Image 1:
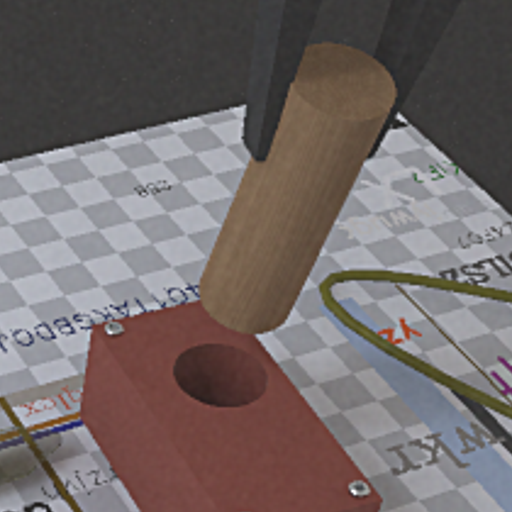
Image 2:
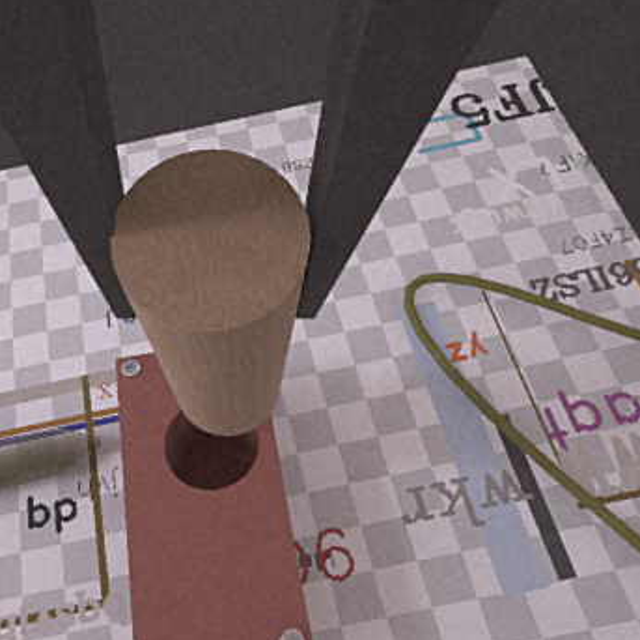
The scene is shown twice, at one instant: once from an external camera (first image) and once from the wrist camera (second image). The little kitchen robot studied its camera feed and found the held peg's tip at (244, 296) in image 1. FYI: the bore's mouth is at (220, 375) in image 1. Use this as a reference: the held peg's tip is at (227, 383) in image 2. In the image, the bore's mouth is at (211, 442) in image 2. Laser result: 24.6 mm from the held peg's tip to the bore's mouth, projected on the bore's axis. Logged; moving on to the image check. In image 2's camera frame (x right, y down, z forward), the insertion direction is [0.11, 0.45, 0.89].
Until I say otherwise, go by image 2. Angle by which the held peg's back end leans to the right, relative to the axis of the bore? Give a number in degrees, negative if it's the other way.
1
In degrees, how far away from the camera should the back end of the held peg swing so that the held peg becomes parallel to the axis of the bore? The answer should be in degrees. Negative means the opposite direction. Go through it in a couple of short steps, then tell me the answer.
Bottom at (227, 383)
50 mm back along its center line: (220, 328)
If it were straight, that would be at (207, 290)
The difference has a component of 37.7 px nearer to the camera
At about 3.82 px/mm, that's 37.7 / 3.82 = 9.9 mm
Its back end leans asin(9.9 / 50) = 11° that way, so its bottom points further from the camera
=> 11
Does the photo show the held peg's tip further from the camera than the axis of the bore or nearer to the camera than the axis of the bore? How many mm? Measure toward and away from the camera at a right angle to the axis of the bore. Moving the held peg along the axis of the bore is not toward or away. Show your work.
Image 2: bottom at (227, 383), bore at (211, 442)
Image 1: bottom at (244, 296), bore at (220, 375)
Let g be the gap along the axis, d the offset away from image 2's camera, and s the offset to the right in image 2
s ≈ 9.7 mm
In image 2 it looks 14.8 mm out along the axis: 0.35 g + 0.93 d - 0.06 s = 14.8
In image 1 it looks 26.4 mm out along the axis: 0.75 g + 0.48 d + 0.45 s = 26.4
Solving: g = 24.8 mm, d = 7.2 mm
=> Further, 7.2 mm
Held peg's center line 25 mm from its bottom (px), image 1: (268, 245)
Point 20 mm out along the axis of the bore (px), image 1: (230, 329)
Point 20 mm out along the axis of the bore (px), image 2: (203, 420)
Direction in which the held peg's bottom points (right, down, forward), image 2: [0.05, 0.27, 0.96]
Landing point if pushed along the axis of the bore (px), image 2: (234, 415)
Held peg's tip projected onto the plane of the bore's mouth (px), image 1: (232, 353)
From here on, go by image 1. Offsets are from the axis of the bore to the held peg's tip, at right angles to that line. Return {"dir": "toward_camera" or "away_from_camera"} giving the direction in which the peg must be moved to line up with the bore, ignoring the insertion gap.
{"dir": "toward_camera"}
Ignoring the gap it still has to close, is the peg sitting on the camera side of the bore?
No
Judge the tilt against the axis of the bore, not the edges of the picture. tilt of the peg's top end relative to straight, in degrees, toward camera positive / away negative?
+8°
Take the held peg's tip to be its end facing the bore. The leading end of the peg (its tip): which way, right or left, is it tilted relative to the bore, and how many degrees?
Left, 8°
